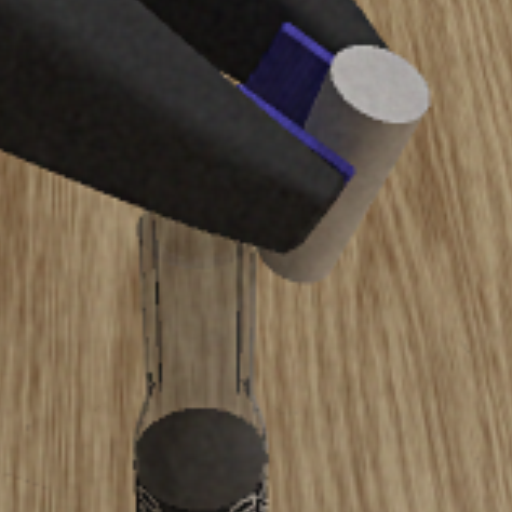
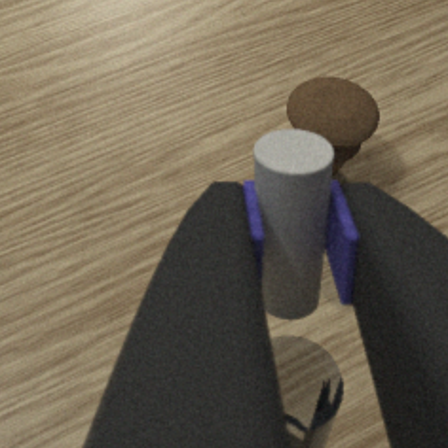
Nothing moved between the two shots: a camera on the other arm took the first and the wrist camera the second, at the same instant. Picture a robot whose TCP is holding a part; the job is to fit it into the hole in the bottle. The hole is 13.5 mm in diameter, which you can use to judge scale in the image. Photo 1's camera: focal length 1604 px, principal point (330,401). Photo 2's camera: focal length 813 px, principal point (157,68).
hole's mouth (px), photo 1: (197,227)
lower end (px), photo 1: (295,251)
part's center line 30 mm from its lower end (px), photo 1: (367,109)
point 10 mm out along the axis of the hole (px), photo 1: (197,176)
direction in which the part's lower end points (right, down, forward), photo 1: [-0.34, 0.56, 0.76]
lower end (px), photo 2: (287,297)
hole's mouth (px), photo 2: (293,381)
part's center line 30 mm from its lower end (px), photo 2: (292,173)
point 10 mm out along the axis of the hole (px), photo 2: (299,358)
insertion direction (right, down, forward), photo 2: [0.02, 0.69, 0.72]
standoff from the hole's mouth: 2.0 mm
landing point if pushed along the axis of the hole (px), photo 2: (286,301)
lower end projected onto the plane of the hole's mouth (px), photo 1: (294,261)
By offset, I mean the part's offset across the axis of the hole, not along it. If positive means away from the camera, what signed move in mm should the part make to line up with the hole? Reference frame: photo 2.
-15.5 mm
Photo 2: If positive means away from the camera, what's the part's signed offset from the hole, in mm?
+15.5 mm
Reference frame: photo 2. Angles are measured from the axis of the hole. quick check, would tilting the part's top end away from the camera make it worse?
yes
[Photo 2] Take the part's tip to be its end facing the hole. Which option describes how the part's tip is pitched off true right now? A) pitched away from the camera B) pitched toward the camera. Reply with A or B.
B
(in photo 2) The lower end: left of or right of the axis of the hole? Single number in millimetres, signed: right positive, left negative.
-4.4
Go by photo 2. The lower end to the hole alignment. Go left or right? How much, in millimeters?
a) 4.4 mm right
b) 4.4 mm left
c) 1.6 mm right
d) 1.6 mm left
a
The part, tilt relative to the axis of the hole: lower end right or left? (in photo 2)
right
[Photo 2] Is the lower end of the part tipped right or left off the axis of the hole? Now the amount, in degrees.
right, 7 degrees
